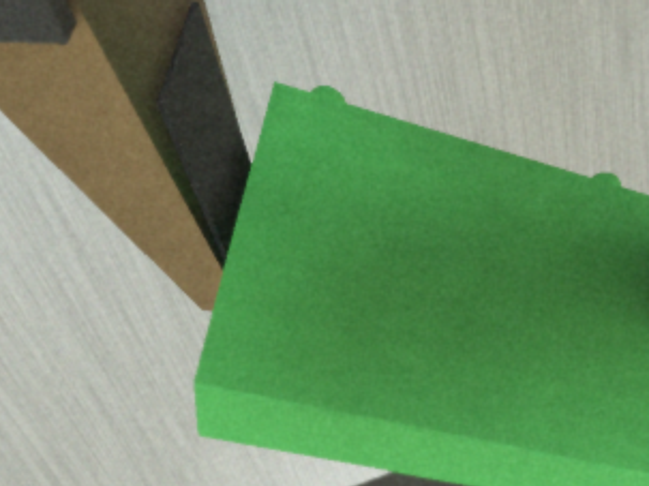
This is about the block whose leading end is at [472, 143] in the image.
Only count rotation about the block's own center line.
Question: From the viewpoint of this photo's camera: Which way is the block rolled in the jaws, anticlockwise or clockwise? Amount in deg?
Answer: clockwise, 17 deg

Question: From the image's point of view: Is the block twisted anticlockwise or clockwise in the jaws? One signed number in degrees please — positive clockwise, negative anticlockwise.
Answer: 17
